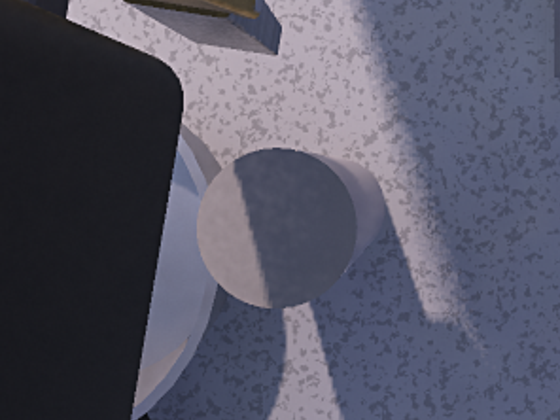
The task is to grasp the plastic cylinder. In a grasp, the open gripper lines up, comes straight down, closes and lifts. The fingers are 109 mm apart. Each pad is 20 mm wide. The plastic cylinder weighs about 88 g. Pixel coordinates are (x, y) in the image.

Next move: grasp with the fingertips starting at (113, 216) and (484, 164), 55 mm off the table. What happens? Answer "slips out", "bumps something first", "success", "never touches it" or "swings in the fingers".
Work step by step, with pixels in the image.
Way in: clear.
The fingers overlap it by 29 mm from their tips.
Width at the pads: 38 mm
Once gripped, the pads press on it head-on.
Weight: about 88 g
Center of mass: (312, 215), 9 mm horizontally from the middle of where it's gripped
The pads can hold that.
Answer: success
